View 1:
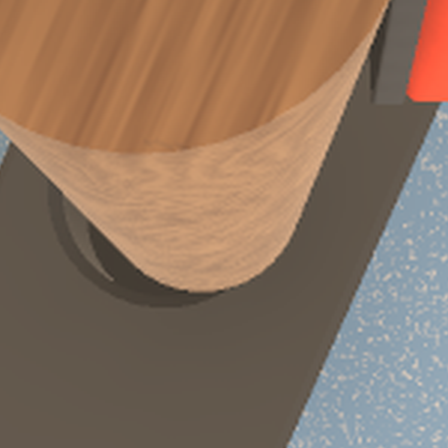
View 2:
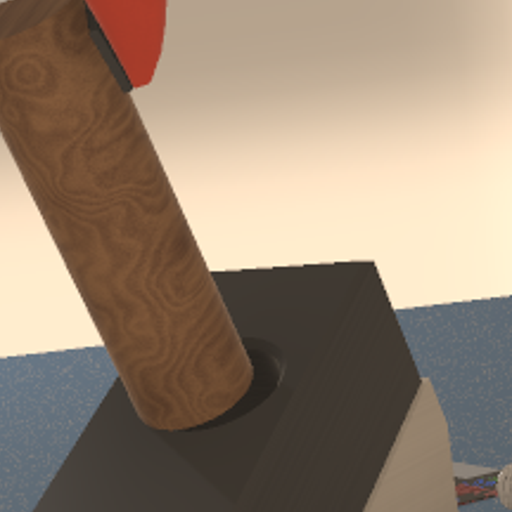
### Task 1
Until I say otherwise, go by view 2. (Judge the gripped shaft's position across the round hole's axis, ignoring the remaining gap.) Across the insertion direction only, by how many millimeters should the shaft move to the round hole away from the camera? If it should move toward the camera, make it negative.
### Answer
-1 mm
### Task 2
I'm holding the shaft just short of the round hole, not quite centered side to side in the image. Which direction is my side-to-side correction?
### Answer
Rightward.
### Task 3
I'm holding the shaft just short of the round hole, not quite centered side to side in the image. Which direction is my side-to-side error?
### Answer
Leftward.
